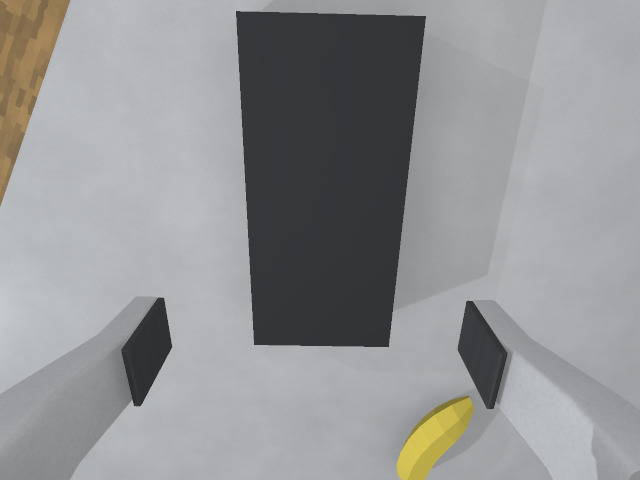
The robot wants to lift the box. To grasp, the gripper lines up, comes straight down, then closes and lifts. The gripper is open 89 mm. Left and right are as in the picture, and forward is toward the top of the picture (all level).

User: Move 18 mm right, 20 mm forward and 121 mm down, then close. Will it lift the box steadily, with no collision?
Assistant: No.

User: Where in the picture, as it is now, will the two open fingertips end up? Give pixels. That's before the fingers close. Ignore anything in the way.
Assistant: [269, 167] and [426, 169]

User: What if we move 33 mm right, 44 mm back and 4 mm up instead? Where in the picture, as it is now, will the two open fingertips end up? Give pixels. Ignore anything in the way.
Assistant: [281, 438] and [543, 439]

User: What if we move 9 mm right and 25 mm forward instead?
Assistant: [187, 246] and [506, 250]
